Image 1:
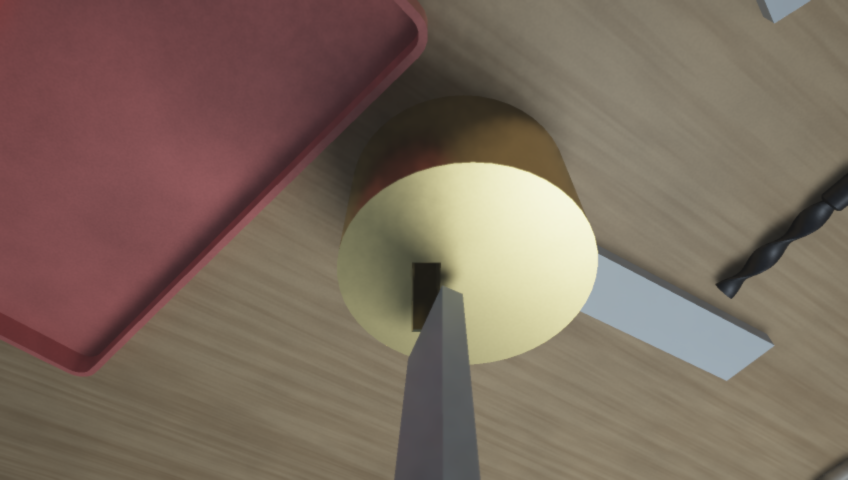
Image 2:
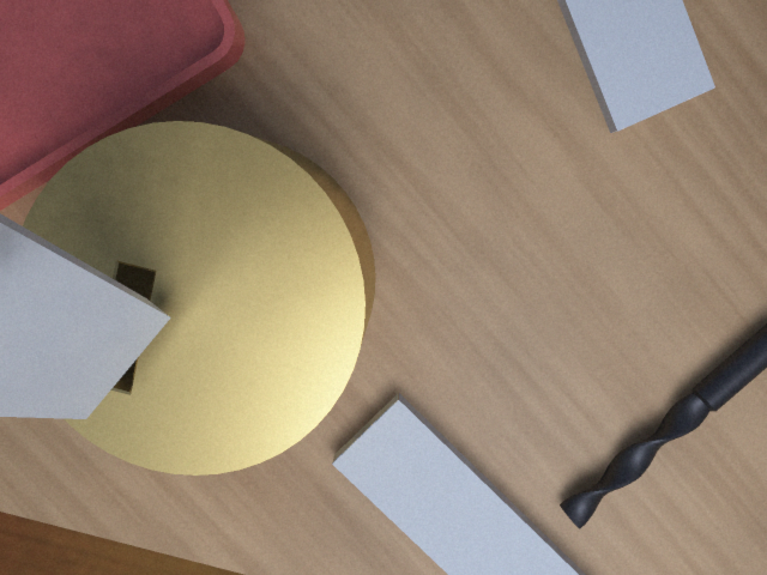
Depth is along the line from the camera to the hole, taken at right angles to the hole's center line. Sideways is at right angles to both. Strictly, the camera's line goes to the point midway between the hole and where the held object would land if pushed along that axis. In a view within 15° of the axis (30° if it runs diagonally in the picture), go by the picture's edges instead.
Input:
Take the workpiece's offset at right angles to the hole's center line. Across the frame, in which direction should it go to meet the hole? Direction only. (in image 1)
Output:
left
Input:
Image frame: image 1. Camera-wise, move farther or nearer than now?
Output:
Nearer
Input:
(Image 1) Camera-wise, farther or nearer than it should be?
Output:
Farther
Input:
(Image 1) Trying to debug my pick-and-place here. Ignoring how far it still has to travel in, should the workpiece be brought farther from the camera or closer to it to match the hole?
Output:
Closer
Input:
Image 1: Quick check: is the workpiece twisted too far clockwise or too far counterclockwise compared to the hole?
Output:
clockwise
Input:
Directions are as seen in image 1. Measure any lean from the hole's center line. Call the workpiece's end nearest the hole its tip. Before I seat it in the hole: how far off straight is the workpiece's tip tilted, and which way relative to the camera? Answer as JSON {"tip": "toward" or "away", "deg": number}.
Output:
{"tip": "away", "deg": 19.6}
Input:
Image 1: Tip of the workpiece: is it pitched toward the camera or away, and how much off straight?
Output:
Away, 19.6°
